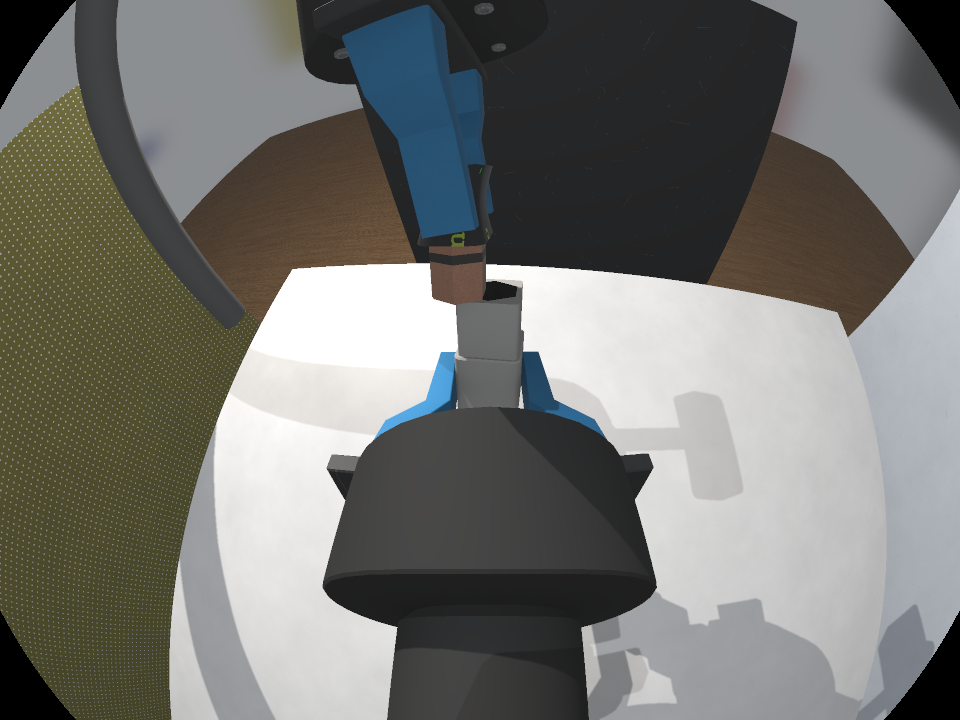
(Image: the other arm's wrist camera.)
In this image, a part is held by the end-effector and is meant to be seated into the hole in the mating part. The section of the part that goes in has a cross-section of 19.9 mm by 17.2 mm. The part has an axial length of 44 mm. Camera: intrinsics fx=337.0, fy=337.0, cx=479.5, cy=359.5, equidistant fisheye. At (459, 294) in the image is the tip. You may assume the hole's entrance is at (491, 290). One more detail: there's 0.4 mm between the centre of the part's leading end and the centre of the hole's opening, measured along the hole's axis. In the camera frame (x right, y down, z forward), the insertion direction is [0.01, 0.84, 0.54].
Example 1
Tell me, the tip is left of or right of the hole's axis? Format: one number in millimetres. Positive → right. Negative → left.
-11.3
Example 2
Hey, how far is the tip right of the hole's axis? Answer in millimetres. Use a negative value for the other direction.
-11.3
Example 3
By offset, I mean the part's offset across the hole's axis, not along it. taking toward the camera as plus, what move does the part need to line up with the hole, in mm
-5.1 mm
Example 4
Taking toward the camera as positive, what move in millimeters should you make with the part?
-5.1 mm
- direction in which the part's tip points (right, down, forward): [0.01, 0.85, 0.52]
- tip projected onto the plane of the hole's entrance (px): (459, 295)
